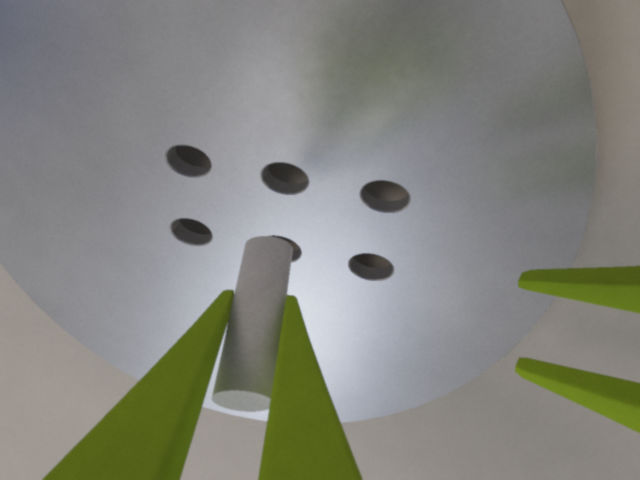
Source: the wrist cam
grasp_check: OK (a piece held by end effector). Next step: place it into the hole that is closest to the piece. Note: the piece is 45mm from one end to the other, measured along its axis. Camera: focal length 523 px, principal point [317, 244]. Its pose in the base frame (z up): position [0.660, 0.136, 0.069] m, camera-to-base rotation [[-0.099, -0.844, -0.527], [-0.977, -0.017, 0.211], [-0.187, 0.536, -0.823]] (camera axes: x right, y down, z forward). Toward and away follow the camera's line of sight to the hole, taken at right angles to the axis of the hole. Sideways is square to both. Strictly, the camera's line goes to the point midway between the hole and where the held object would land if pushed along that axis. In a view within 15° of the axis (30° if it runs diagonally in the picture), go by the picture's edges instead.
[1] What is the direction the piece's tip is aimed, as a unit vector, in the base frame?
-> [0.20, 0.11, -0.97]
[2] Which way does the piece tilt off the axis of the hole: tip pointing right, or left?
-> Left
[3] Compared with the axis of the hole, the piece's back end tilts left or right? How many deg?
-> Right, 12°
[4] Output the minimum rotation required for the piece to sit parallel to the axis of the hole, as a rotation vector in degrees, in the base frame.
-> [-7, 12, 0]
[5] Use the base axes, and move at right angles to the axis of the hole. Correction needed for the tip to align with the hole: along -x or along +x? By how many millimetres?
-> +x, 6.4 mm
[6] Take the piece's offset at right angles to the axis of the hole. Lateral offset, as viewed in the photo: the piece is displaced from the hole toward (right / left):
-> Right
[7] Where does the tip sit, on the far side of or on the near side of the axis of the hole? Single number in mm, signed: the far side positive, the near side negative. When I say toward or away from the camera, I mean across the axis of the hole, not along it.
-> 4.5
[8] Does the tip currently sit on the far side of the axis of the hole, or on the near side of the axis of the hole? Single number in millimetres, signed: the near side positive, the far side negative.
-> -4.5
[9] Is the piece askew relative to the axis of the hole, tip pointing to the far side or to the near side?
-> Near side
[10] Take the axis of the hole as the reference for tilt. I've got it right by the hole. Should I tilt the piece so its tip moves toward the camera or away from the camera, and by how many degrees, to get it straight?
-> Tip away from the camera, 6°
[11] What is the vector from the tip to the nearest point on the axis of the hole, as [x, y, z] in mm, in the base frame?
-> [6.4, 1.8, 0.0]
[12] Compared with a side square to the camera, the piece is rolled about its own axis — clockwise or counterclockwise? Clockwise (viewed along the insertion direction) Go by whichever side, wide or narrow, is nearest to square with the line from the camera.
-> Counterclockwise
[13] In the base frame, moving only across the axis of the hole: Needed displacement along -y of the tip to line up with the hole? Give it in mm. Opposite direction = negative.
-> -1.8
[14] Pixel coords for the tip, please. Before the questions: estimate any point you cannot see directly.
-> [268, 247]
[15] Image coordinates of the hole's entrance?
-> [284, 178]
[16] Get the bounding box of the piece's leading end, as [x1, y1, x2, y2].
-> [245, 236, 292, 258]
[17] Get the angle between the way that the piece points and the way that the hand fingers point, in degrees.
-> 18°
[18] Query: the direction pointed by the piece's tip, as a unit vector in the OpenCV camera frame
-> [0.05, -0.69, 0.72]
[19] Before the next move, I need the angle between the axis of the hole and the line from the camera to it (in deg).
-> 30°
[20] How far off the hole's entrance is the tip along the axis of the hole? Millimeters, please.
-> 28.2 mm
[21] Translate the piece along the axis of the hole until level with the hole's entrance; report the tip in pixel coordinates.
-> [293, 197]
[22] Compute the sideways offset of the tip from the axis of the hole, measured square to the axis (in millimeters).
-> 6.7 mm
